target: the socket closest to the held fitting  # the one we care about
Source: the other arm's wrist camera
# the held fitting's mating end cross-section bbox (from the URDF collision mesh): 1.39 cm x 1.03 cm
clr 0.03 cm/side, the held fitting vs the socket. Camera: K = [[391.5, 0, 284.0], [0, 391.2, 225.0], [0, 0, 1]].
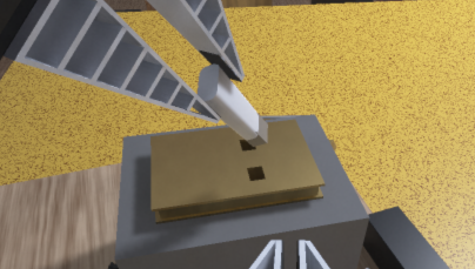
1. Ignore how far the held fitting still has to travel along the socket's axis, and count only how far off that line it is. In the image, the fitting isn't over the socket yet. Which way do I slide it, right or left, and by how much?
Left, 4 mm
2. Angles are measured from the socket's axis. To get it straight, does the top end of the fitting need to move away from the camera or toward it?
Away
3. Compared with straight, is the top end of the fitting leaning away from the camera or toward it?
Toward
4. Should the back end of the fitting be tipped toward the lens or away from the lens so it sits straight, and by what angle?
Away from the lens, 22°
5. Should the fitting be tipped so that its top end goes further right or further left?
right
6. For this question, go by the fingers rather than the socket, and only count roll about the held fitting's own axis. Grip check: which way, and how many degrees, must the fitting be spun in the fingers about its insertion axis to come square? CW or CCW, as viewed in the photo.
CW 32°
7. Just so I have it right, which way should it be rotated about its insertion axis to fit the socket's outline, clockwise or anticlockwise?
Anticlockwise
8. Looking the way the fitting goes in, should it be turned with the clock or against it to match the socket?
Against it
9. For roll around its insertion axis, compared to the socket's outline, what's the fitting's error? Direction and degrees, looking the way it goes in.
Clockwise 19°
